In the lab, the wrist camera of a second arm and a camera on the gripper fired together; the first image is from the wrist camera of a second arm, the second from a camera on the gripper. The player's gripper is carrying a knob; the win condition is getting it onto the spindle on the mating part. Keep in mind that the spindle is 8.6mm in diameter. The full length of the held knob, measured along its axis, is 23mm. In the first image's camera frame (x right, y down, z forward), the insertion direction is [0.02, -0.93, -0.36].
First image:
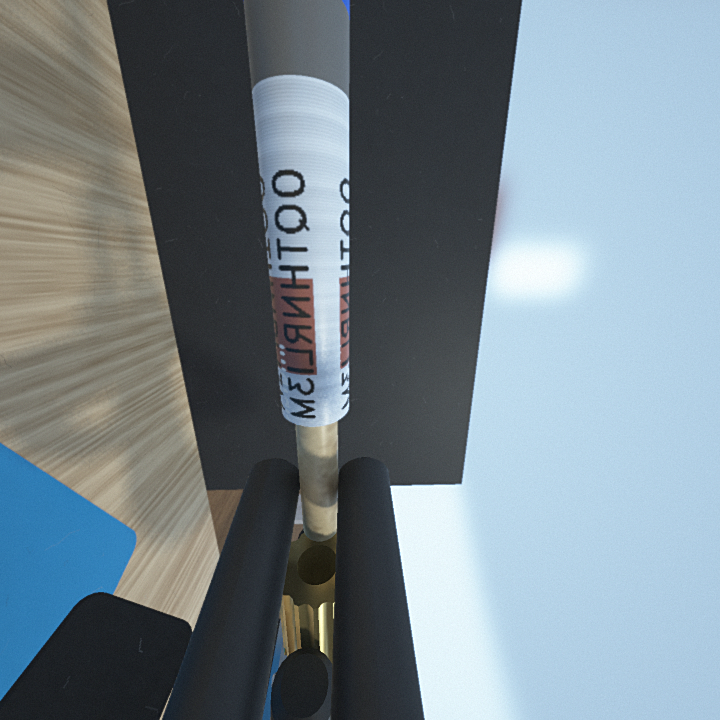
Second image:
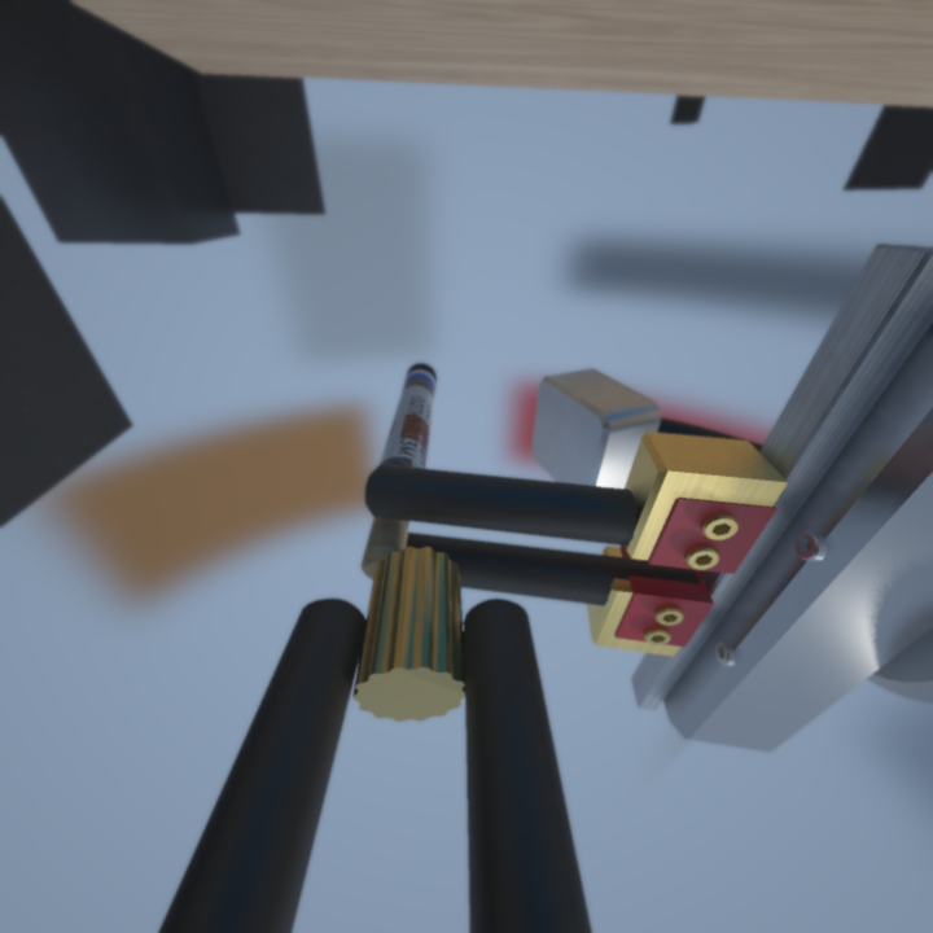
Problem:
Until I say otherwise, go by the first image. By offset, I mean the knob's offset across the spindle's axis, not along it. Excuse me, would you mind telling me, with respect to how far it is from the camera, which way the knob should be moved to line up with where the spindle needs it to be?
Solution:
Farther from the camera
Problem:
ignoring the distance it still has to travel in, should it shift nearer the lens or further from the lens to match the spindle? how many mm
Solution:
further from the lens, 8 mm
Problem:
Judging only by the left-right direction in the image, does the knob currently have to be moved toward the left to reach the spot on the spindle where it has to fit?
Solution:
No
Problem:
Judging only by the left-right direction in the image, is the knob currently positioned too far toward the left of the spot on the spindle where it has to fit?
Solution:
Yes
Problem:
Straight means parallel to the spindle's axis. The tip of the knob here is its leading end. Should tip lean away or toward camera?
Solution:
toward
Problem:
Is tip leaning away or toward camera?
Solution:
away
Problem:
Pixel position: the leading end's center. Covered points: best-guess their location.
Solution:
(317, 563)
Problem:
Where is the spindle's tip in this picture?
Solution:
(321, 528)
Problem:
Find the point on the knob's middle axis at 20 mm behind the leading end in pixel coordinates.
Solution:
(319, 623)
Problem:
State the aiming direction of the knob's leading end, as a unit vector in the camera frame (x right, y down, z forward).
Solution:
[0.02, -0.95, -0.32]
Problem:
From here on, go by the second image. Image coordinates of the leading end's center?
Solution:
(417, 576)
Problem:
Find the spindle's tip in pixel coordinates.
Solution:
(380, 572)
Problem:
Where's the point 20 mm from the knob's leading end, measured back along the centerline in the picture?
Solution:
(411, 676)
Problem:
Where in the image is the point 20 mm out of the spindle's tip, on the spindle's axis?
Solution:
(359, 670)
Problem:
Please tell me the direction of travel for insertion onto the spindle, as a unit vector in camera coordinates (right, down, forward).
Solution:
[-0.02, -0.57, 0.82]
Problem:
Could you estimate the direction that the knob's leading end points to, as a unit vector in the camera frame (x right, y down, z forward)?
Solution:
[-0.06, -0.56, 0.82]
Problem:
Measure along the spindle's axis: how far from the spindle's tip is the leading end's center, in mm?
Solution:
1 mm
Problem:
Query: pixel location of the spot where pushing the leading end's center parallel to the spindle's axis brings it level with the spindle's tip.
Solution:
(418, 571)
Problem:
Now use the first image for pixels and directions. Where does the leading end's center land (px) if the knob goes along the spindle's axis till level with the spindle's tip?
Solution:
(317, 560)
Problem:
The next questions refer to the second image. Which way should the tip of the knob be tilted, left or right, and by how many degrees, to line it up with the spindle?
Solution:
Right, 2 degrees
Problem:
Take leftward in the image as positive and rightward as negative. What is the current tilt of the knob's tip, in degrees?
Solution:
2°
